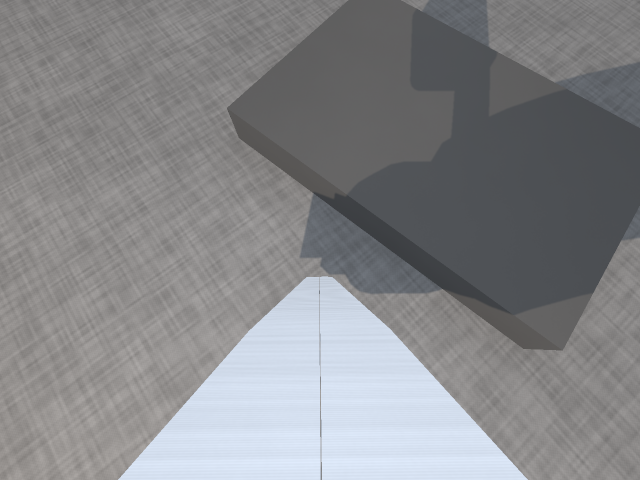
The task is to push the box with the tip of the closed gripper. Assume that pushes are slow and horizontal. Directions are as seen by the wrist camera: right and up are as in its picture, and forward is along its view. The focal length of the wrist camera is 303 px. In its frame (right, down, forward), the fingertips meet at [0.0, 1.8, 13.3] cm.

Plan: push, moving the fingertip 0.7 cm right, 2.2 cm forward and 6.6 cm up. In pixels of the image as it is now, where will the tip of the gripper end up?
[333, 145]

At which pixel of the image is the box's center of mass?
[435, 141]

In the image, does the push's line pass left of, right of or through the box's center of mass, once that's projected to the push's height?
Left of it

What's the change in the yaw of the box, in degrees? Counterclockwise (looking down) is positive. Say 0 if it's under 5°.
-13

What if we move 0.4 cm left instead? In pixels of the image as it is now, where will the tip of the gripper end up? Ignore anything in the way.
[311, 280]

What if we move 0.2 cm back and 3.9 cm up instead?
[319, 191]

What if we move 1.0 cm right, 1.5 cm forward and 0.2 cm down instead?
[340, 279]
